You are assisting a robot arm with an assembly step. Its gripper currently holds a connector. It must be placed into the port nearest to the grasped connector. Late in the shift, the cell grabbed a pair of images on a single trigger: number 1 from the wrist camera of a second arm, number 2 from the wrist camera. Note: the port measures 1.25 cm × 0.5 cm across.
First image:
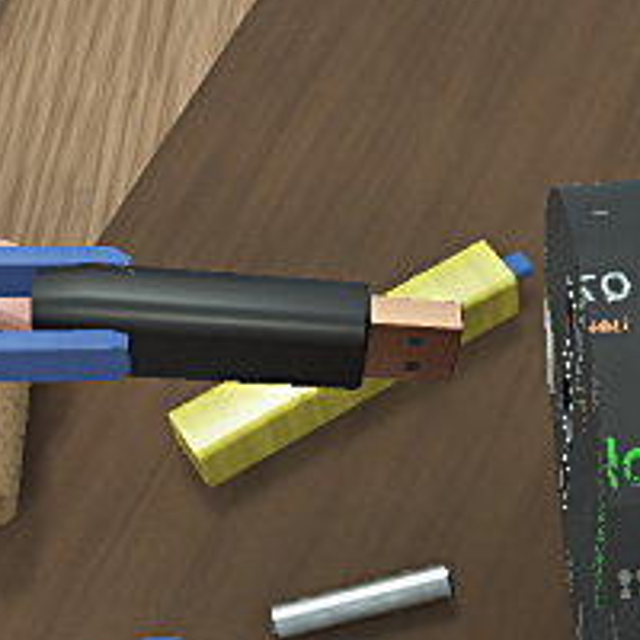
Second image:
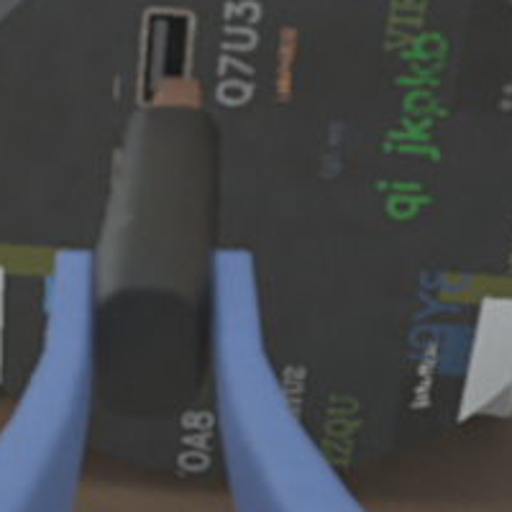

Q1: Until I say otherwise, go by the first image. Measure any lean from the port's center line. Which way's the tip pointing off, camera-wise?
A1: Away from the camera.

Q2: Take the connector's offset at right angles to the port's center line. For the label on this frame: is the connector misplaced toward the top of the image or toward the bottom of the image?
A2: Bottom

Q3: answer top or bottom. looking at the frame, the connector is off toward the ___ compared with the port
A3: bottom

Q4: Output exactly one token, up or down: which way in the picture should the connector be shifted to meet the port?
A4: up

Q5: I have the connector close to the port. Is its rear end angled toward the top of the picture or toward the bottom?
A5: Top

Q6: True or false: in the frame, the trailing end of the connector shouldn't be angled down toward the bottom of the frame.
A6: False
